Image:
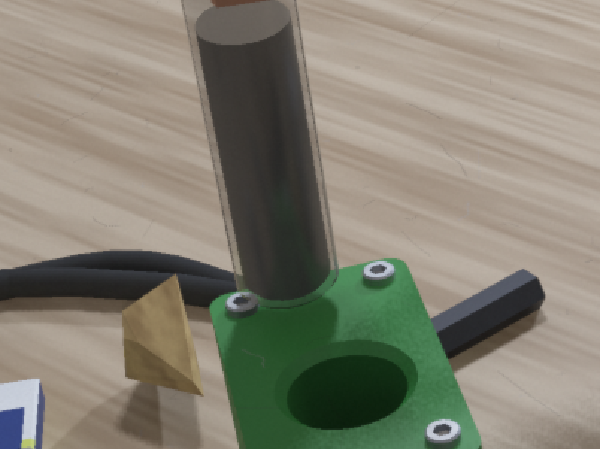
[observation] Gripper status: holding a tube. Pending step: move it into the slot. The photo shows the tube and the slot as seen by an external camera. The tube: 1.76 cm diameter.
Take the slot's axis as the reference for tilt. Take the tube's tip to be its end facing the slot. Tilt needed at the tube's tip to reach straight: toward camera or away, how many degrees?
Toward, 2.0°

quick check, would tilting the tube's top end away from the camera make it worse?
no

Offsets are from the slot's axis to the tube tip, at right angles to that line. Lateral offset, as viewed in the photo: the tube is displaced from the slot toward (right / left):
Left

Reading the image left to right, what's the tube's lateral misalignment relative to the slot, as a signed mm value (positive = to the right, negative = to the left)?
-6.4 mm

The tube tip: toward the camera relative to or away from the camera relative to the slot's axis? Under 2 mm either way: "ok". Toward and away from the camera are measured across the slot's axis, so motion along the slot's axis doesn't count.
Away

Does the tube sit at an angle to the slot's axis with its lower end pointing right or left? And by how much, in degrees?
Left, 0.2°
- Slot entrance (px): [345, 383]
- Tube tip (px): [288, 280]
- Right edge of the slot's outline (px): [406, 372]
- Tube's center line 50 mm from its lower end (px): [243, 26]
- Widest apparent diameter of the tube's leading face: 93 px
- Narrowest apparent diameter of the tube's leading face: 54 px
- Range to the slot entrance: 32.3 cm
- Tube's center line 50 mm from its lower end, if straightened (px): [241, 21]
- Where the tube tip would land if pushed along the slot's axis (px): [292, 304]
